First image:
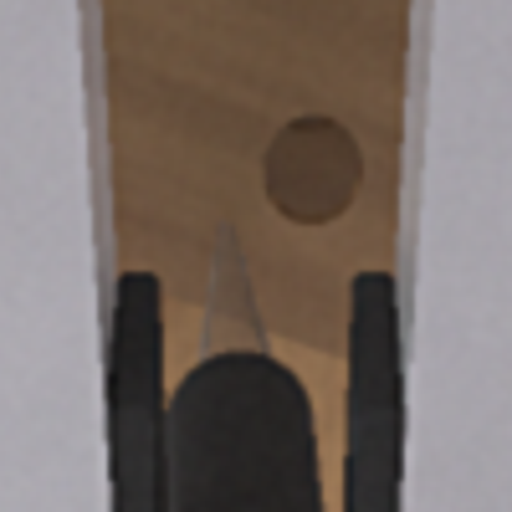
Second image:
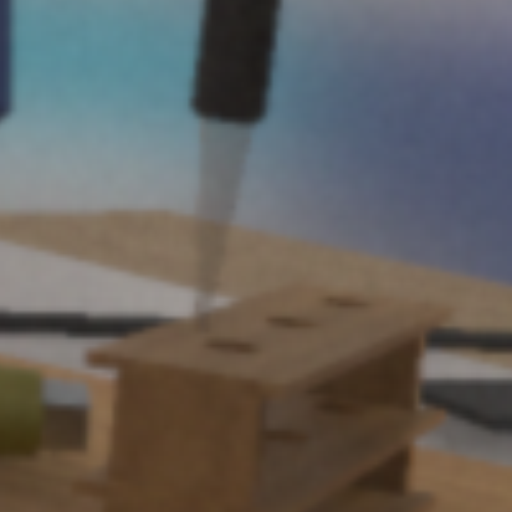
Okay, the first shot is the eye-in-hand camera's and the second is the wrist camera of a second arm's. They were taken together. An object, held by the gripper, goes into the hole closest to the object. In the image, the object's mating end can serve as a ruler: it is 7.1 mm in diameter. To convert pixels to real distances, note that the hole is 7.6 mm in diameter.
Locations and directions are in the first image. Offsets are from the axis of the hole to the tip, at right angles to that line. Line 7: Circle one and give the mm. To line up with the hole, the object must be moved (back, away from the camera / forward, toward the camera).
Forward, toward the camera, 4.1 mm
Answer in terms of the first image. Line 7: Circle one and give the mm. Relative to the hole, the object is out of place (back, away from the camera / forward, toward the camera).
Back, away from the camera, 4.1 mm
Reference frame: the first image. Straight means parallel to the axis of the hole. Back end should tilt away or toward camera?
away
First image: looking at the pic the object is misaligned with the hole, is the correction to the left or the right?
to the right
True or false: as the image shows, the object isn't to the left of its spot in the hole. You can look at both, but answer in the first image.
False
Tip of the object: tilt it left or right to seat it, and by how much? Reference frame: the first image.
Right by 2°
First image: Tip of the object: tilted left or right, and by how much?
Left by 2°
